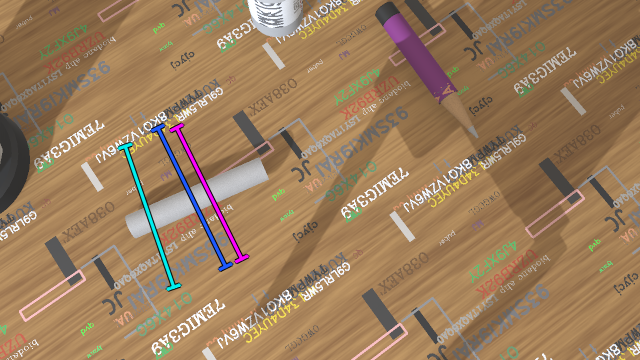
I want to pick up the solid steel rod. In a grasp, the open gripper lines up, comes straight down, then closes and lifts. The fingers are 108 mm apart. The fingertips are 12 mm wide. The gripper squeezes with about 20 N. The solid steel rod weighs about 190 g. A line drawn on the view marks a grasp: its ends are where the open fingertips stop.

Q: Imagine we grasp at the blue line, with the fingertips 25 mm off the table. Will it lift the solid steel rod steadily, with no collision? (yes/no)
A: no
